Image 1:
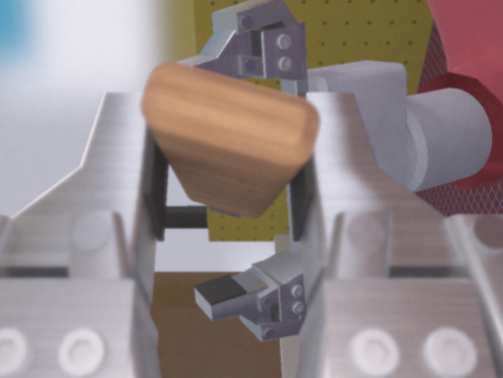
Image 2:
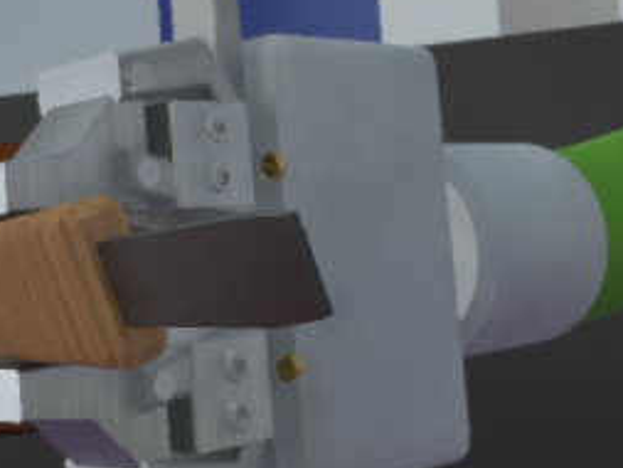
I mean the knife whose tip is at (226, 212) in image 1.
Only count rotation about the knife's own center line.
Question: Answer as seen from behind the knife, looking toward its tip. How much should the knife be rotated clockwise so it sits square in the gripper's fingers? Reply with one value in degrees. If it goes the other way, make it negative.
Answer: -16
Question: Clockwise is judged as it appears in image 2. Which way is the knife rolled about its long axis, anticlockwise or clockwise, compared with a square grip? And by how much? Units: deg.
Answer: Anticlockwise, 16°
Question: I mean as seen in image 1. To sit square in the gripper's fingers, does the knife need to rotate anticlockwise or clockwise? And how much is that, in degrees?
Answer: Anticlockwise, 16°
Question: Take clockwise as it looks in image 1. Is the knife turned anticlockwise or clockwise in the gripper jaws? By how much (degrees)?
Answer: Clockwise, 16°
